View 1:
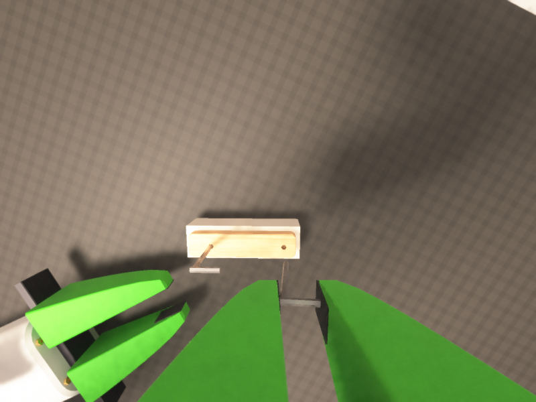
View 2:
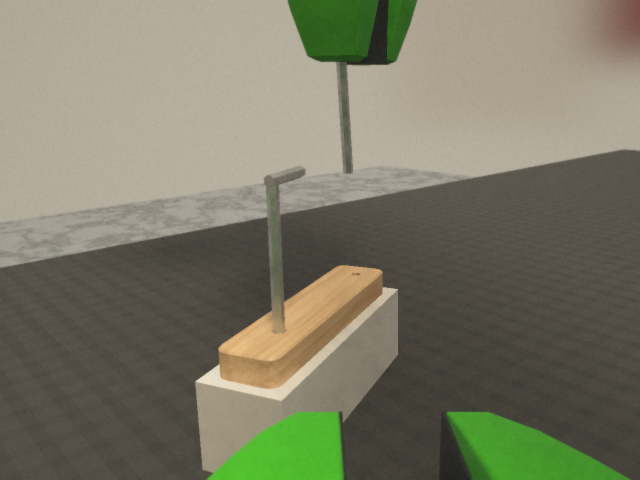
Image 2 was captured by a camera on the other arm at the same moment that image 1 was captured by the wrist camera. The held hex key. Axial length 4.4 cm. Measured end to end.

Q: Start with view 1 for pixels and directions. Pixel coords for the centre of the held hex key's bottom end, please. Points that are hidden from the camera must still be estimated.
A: (286, 263)

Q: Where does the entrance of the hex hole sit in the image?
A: (283, 247)

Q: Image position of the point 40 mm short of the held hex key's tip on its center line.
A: (283, 298)

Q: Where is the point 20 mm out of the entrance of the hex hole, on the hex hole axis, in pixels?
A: (284, 258)

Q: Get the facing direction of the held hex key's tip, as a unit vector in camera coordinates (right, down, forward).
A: [0.09, -0.15, 0.98]

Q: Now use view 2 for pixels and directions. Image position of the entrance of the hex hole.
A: (355, 273)

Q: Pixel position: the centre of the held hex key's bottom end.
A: (348, 172)

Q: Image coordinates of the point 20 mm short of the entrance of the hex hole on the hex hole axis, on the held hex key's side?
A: (354, 213)

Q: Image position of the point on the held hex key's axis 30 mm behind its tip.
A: (342, 74)

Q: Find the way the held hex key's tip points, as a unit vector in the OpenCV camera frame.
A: [0.07, 0.96, 0.28]

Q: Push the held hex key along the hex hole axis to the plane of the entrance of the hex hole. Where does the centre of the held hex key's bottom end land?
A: (349, 272)

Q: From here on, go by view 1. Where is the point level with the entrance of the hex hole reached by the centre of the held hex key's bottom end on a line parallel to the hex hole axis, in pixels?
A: (284, 244)

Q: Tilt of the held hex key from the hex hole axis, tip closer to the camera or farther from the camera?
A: Farther

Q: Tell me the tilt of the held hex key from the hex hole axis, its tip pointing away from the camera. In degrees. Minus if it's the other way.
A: 2

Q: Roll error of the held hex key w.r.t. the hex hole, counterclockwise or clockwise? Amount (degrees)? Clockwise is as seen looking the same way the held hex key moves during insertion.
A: Hard to tell from this view: somewhere between 17° clockwise and 33° counterclockwise. A closer look or another angle would help.

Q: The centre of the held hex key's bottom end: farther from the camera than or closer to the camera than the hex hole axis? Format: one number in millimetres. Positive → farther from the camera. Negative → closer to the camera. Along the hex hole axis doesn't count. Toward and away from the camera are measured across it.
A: -2.0

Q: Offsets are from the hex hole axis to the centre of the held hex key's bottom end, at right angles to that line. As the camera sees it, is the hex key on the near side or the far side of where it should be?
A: the near side

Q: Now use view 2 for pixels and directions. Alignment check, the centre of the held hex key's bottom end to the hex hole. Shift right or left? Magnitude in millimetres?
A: Right, 1.7 mm

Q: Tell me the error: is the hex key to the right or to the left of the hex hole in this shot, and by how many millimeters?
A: To the left, 1.7 millimeters

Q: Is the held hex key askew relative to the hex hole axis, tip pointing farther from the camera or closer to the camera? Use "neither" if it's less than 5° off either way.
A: neither

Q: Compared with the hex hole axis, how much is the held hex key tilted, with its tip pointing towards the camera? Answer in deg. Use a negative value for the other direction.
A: -2
